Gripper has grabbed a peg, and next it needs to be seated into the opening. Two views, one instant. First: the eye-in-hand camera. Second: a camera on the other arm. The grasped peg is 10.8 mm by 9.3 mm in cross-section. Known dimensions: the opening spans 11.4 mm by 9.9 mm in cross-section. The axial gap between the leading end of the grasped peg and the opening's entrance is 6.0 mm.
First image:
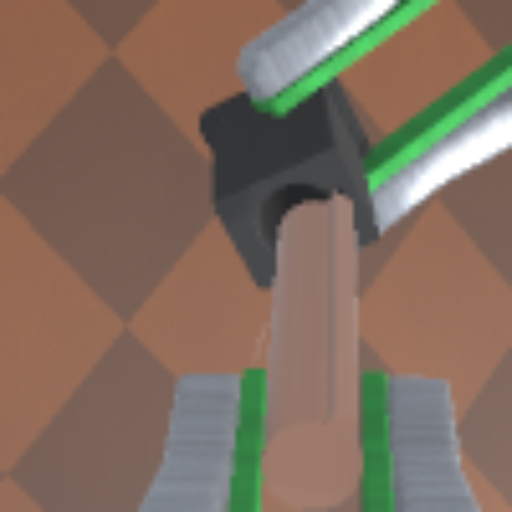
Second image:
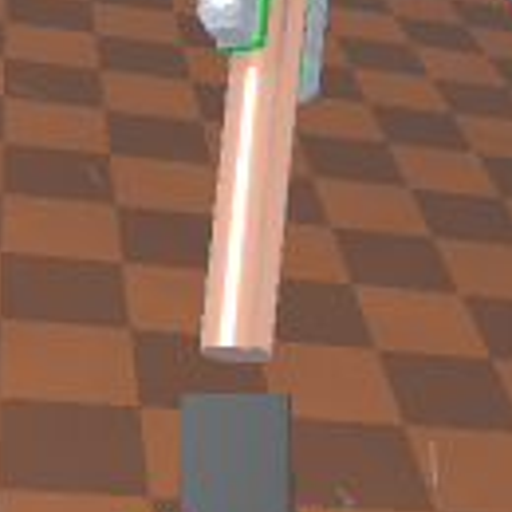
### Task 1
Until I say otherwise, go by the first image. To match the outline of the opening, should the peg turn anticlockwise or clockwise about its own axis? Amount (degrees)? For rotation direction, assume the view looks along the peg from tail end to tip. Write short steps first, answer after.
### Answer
Across its tip, its midline runs from (283, 218) to (348, 255)
Matched to the opening, that would run from (300, 204) to (332, 268)
So it's rolled about 33° anticlockwise
Final answer: 33 degrees clockwise
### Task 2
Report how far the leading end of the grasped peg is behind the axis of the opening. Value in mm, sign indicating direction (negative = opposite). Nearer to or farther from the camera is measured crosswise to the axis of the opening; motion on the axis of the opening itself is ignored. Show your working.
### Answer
The first image: tip at (316, 236), opening at (297, 221)
The second image: tip at (235, 354), opening at (236, 402)
Let g be the gap along the axis, d the offset away from the first image's camera, and s the offset to the right in the first image
s ≈ 2.0 mm
In the first image it looks 2.2 mm out along the axis: 0.44 g + 0.9 d - 0.01 s = 2.2
In the second image it looks 6.3 mm out along the axis: 0.99 g - 0.04 d + 0.13 s = 6.3
Solving: g = 6.1 mm, d = -0.5 mm
Final answer: -0.5
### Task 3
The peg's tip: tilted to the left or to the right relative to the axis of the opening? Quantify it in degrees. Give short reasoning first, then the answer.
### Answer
Tip at (316, 236)
50 mm back along its center line: (312, 438)
If it were straight, that would be at (353, 471)
The difference has a component of 35.6 px to the left
At about 10.53 px/mm, that's 35.6 / 10.53 = 3.4 mm
Its tail end leans asin(3.4 / 50) = 4° that way, so its tip points to the right
Final answer: 4 degrees right
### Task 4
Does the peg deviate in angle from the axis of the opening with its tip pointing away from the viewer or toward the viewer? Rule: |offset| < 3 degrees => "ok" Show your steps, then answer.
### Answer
Tip at (316, 236)
50 mm back along its center line: (312, 438)
If it were straight, that would be at (353, 471)
The difference has a component of 36.6 px toward the viewer
At about 8.73 px/mm, that's 36.6 / 8.73 = 4.2 mm
Its tail end leans asin(4.2 / 50) = 5° that way, so its tip points away from the viewer
Final answer: away
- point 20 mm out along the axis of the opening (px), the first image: (308, 298)
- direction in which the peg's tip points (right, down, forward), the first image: [0.01, -0.42, 0.91]
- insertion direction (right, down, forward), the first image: [-0.07, -0.48, 0.87]
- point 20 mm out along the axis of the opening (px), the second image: (236, 253)
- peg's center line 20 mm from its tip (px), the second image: (250, 207)
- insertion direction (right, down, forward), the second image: [0.00, 1.00, -0.09]
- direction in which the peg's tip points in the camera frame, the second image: [-0.10, 0.99, -0.12]
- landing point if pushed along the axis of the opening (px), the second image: (235, 400)
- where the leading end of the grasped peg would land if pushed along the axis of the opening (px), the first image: (313, 215)
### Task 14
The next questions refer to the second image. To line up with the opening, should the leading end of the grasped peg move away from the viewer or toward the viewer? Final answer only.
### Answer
away
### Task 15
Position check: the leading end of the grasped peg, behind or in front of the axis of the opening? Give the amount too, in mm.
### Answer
2.1 mm in front
